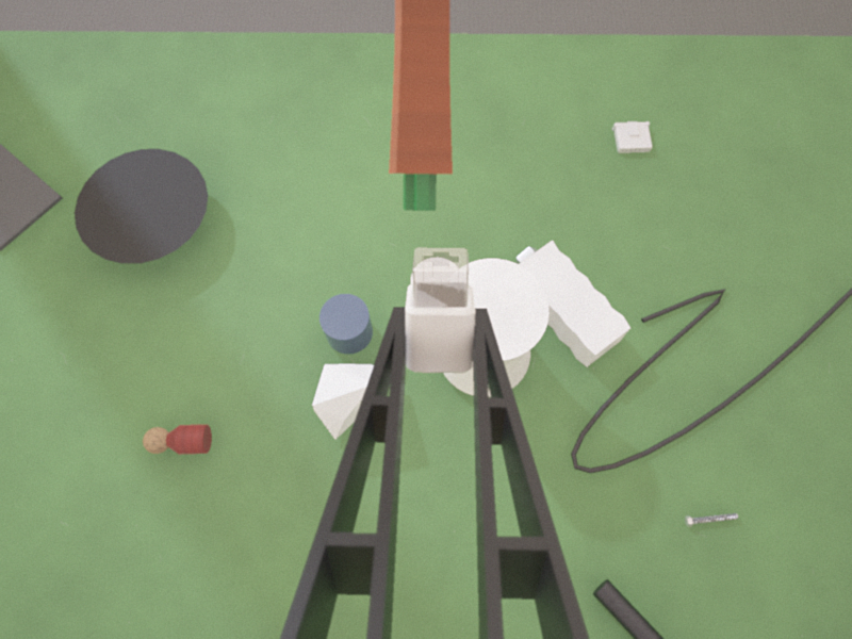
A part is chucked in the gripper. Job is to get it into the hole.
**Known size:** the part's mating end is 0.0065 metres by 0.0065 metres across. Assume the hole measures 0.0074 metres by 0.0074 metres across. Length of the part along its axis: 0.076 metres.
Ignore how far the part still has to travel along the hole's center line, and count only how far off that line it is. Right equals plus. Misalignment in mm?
-4.5 mm
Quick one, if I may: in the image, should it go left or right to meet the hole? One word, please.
right
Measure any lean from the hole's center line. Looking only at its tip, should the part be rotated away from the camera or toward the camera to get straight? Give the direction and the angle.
Away from the camera, 17°
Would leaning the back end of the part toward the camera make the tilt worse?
No
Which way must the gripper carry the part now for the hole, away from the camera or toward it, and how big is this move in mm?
Toward the camera, 7.2 mm.
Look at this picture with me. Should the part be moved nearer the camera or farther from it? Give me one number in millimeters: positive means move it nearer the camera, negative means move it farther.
+7.2 mm
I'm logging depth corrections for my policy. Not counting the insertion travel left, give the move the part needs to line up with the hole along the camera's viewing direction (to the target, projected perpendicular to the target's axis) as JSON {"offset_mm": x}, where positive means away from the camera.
{"offset_mm": -7.2}
